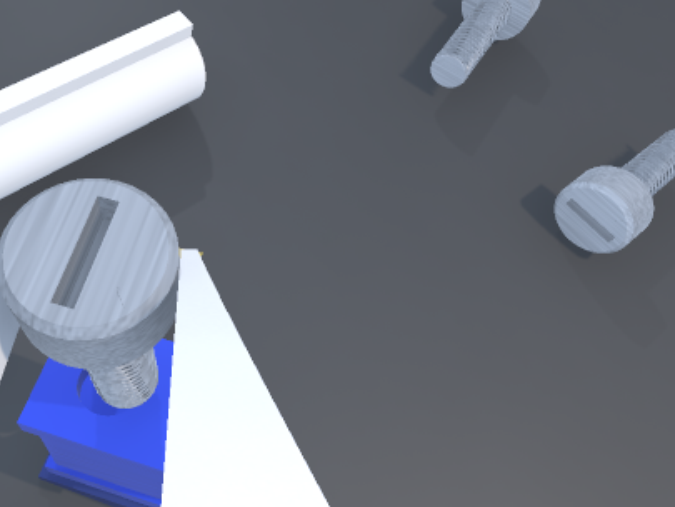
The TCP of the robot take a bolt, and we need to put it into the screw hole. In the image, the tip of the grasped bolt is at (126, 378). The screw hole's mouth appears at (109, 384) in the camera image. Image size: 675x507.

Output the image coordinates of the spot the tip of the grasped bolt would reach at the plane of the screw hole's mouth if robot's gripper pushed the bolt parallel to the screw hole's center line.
(128, 384)

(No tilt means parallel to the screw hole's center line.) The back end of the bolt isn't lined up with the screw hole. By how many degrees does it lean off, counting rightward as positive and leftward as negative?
-2°

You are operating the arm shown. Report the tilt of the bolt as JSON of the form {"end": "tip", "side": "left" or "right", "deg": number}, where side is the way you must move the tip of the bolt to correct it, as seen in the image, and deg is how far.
{"end": "tip", "side": "left", "deg": 2}

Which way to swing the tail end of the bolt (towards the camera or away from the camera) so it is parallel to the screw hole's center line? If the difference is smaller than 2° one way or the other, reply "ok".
Away

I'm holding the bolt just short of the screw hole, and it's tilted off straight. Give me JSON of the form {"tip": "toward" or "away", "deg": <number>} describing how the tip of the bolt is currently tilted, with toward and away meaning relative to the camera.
{"tip": "away", "deg": 5}

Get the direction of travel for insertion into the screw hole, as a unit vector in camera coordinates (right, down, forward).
[0.00, 0.52, 0.85]

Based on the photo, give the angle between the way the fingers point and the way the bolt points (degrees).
55

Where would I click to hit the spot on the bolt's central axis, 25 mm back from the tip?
(117, 350)

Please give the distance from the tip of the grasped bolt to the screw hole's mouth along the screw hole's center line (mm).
4

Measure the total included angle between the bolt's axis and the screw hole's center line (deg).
5
